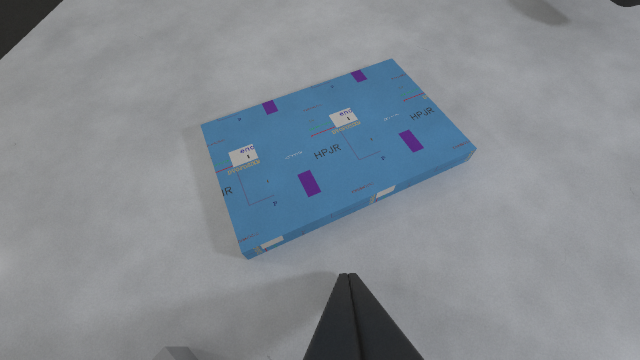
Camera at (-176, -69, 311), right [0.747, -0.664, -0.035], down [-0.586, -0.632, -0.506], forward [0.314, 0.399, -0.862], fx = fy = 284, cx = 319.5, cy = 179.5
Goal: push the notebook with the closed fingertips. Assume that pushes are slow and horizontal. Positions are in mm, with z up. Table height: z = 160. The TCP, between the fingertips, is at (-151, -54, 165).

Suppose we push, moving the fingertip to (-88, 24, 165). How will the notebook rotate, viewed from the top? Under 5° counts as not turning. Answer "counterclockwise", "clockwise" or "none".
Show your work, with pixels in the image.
The push goes from (347, 281) to (333, 126).
In the image, it goes mostly up.
The center of mass is at (331, 142).
The push's line passes through the center of mass.
Pushing up, through the center of mass, slides it with almost no turn.
Answer: none
